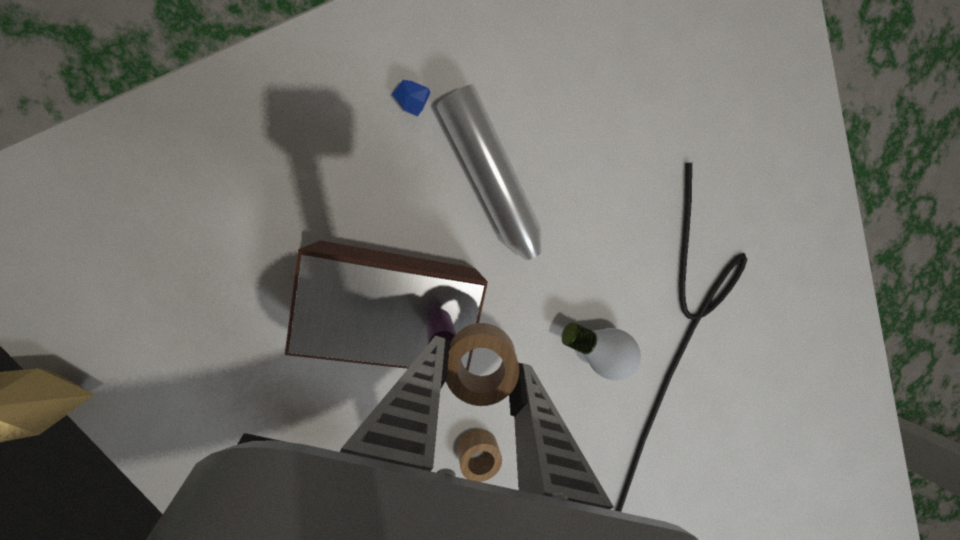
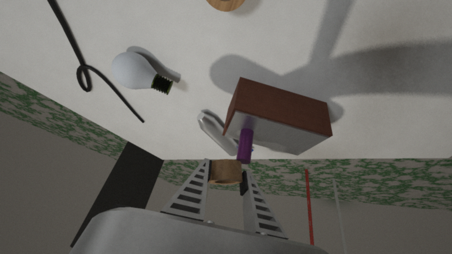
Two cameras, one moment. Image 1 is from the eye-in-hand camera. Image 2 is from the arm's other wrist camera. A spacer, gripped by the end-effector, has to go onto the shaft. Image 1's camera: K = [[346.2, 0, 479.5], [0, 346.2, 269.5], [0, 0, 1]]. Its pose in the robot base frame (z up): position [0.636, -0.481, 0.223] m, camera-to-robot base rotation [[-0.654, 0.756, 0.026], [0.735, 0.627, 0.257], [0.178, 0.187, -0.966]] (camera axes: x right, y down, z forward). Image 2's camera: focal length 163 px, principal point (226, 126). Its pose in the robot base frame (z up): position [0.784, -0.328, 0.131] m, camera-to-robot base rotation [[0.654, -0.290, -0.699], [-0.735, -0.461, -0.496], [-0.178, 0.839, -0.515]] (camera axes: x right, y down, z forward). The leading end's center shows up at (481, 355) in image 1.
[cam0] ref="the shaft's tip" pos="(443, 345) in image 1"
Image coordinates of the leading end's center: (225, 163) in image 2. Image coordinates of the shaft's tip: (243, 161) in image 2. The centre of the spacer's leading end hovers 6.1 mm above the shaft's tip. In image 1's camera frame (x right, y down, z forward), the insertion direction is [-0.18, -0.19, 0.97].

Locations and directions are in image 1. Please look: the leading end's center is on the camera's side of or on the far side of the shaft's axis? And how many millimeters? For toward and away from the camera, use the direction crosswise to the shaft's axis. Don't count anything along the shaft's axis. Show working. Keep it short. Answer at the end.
Image 1: leading end at (481, 355), shaft at (443, 345)
Image 2: leading end at (225, 163), shaft at (243, 161)
Let g be the gap along the axis, d the offset away from image 1's camera, and s the offset to the right in image 1
s ≈ 14.8 mm
In image 1 it looks 7.8 mm out along the axis: 0.4 g + 0.91 d - 0.11 s = 7.8
In image 2 it looks 4.3 mm out along the axis: 0.94 g - 0.34 d + 0.08 s = 4.3
Solving: g = 6.1 mm, d = 7.7 mm
Final answer: 7.7 mm to the far side
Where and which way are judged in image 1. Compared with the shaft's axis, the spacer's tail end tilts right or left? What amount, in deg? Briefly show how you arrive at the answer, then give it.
Leading end at (481, 355)
10 mm back along its center line: (481, 364)
If it were straight, that would be at (486, 365)
The difference has a component of 4.0 px left
At about 2.42 px/mm, that's 4.0 / 2.42 = 1.7 mm
Its tail end leans asin(1.7 / 10) = 10° that way, so its leading end points right
Final answer: 10° left
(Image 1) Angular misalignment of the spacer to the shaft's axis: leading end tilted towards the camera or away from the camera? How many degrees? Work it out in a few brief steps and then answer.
If it were straight, the spacer would be seen about 27° from end-on
It's seen about 21° from end-on
Its tail end leans 27 - 21 = 6° towards the camera, so its leading end points away from the camera
Final answer: 6° away
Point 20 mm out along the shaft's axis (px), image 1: (447, 365)
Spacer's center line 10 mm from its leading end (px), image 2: (225, 174)
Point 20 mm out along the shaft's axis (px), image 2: (240, 182)
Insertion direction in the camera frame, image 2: [0.18, -0.84, 0.51]
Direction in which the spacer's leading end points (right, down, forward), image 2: [-0.02, -0.89, 0.46]
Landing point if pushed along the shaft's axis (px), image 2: (226, 157)
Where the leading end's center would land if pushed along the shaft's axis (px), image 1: (479, 349)
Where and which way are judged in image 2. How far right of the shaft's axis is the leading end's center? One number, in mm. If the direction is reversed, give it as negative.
-16.3
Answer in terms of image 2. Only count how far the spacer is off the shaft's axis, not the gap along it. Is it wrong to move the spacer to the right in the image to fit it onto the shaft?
No
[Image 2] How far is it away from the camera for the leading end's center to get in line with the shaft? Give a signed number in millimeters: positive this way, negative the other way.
3.2
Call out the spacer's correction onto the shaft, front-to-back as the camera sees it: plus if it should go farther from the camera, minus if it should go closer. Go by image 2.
+3.2 mm
